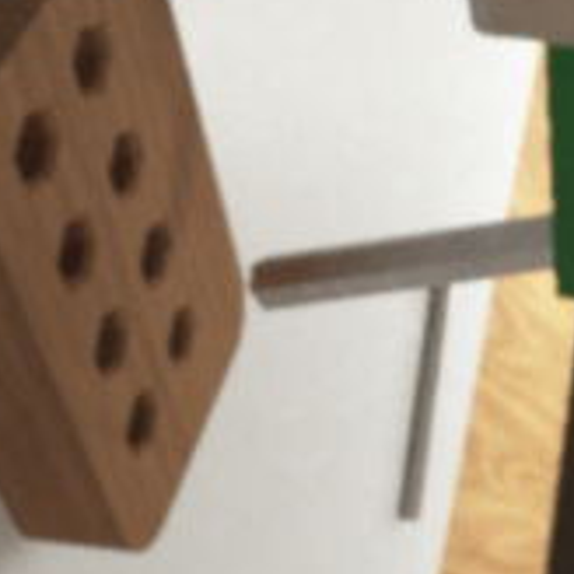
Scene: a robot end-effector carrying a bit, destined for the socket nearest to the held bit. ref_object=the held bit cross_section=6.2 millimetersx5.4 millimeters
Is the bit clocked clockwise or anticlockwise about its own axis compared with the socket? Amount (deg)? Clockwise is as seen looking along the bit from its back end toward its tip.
Hard to tell from this view: somewhere between 18° clockwise and 11° anticlockwise. I'd look again from closer, or from another side.
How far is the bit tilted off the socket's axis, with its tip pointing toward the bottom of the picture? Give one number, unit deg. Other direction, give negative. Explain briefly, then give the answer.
Tip at [262, 283]
30 mm back along its center line: [510, 247]
If it were straight, that would be at [532, 314]
The difference has a component of 63.3 px toward the top of the picture
At about 9.4 px/mm, that's 63.3 / 9.4 = 6.7 mm
Its back end leans asin(6.7 / 30) = 13° that way, so its tip points toward the bottom of the picture
=> 13
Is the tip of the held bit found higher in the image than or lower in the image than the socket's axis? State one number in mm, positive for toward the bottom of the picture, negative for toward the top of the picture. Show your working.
Tip at [262, 283], socket at [156, 255]
Gap along the axis ≈ 11.6 mm
Pushed straight in, it lands at [158, 272]
Its miss has a component of 16.3 px toward the bottom of the picture
Scale that way ≈ 9.13 px/mm
Offset = 16.3 / 9.13 = 1.8 mm
=> 1.8
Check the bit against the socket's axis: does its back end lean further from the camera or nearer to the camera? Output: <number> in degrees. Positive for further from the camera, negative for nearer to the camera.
-16
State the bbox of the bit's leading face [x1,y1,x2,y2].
[247, 257, 276, 310]
